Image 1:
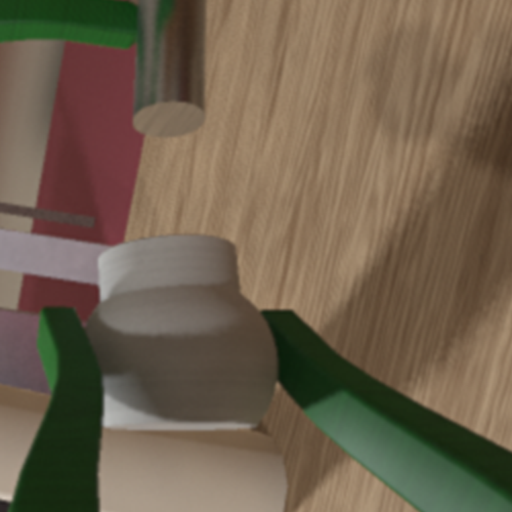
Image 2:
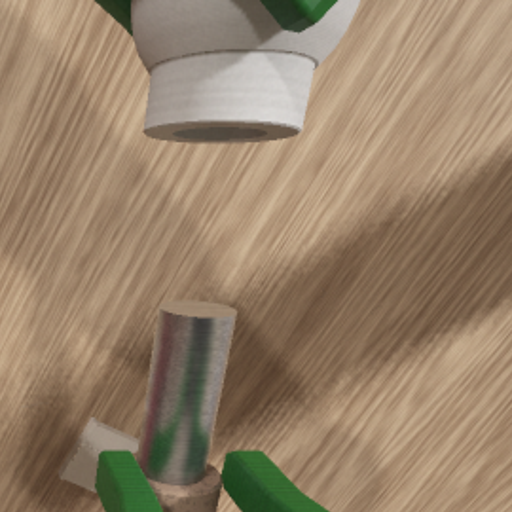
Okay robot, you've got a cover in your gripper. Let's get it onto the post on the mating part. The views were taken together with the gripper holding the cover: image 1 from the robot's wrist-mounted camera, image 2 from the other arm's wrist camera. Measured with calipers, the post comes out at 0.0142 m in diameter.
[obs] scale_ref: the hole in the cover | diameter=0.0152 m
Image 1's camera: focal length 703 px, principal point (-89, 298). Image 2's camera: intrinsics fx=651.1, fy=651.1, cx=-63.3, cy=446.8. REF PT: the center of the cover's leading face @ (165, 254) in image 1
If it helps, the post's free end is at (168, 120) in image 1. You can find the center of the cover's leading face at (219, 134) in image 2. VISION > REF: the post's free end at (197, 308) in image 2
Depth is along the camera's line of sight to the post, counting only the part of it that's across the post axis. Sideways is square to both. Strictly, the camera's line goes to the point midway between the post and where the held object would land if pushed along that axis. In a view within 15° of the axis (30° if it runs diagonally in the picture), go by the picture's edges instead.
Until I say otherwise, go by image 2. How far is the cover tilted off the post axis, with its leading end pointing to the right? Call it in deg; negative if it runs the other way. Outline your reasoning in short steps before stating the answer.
Leading end at (219, 134)
10 mm back along its center line: (229, 68)
If it were straight, that would be at (230, 66)
The difference has a component of 0.3 px to the left
At about 6.51 px/mm, that's 0.3 / 6.51 = 0.0 mm
Its back end leans asin(0.0 / 10) = 0° that way
Final answer: 0

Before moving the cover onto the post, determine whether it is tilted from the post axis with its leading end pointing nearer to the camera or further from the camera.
nearer

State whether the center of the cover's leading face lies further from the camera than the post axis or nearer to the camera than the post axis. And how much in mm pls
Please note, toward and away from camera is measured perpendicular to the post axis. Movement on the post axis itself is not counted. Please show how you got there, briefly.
Image 2: leading end at (219, 134), post at (197, 308)
Image 1: leading end at (165, 254), post at (168, 120)
Let g be the gap along the axis, d the offset away from image 2's camera, and s the offset to the right in image 2
s ≈ -1.3 mm
In image 2 it looks 29.3 mm out along the axis: 0.98 g + 0.21 d = 29.3
In image 1 it looks 0.1 mm across the axis (right is positive): 0.76 d - 0.65 s = 0.1
Solving: g = 30.1 mm, d = -1.0 mm
Final answer: nearer, 1.0 mm

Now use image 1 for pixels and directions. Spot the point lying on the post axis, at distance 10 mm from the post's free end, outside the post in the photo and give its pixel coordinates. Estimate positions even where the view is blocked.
(167, 164)

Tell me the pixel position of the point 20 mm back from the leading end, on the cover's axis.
(172, 356)

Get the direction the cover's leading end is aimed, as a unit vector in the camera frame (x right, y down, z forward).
[0.01, -0.97, 0.23]

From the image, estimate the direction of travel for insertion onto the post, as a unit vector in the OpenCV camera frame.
[0.12, -0.95, 0.27]

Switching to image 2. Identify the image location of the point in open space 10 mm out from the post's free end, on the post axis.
(206, 255)

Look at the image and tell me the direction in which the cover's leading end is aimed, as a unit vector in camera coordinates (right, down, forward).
[-0.04, 0.95, 0.32]

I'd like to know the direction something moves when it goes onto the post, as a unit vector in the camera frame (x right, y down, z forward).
[0.00, 0.90, 0.43]

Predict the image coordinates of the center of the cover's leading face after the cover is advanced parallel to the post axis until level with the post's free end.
(190, 309)

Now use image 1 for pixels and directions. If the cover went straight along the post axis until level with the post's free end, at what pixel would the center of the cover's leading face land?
(169, 116)

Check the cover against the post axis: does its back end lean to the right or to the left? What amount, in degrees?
right, 5°

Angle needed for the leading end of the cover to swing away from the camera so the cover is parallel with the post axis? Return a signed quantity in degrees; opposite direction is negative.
4
